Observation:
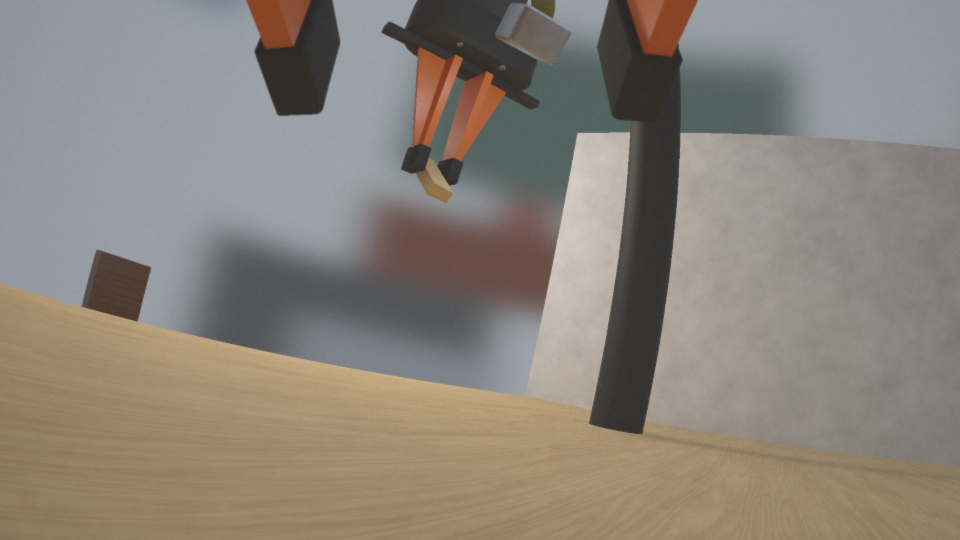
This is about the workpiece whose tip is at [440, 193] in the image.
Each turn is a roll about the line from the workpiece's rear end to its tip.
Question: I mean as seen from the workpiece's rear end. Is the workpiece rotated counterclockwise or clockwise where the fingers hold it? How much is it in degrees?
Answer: 6° counterclockwise
